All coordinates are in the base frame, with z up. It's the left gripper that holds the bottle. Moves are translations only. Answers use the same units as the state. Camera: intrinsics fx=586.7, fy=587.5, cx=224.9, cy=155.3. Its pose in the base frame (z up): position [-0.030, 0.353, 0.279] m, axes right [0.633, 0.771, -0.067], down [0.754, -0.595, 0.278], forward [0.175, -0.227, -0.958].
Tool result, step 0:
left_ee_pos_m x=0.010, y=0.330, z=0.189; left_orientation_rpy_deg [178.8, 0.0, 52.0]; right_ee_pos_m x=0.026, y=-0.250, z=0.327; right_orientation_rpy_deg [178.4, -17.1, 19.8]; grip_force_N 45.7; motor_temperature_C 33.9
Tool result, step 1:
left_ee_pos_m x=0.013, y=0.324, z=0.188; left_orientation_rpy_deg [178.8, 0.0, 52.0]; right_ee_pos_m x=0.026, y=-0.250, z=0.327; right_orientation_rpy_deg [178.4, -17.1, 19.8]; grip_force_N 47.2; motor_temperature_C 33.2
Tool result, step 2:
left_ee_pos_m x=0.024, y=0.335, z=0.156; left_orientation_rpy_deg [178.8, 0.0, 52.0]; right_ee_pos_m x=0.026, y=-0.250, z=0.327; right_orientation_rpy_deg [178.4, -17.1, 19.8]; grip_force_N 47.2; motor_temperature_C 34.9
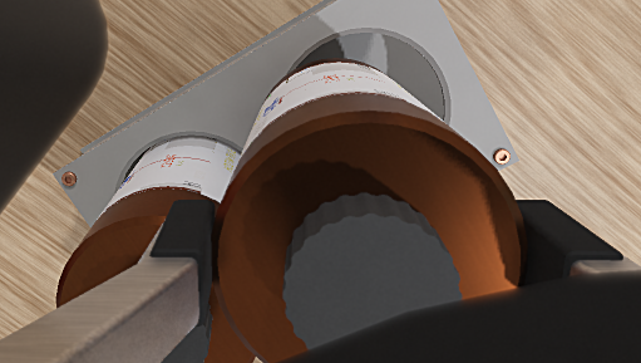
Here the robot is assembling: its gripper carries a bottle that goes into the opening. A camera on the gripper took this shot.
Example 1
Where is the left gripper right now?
x=0.024, y=0.335, z=0.156
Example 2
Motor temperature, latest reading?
34.9 C
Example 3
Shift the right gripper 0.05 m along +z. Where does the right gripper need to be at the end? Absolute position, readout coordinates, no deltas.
x=0.026, y=-0.250, z=0.377
